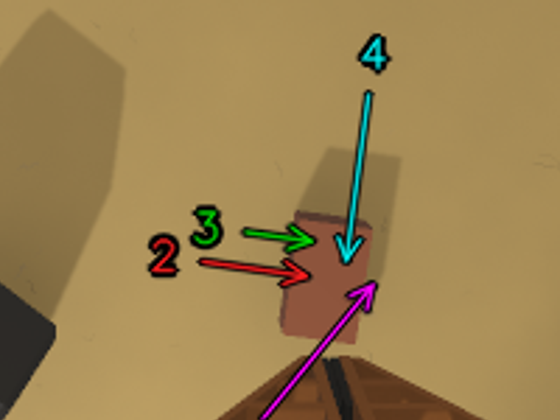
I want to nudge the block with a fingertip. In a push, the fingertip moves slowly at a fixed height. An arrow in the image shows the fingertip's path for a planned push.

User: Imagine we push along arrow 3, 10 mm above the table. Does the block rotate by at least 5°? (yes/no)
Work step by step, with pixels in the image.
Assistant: The push goes from (245, 232) to (311, 241).
In the image, it goes mostly right.
The center of mass is at (324, 276).
The push's line passes above the center of mass.
Pushing right, above the center of mass, turns it clockwise.
Answer: yes
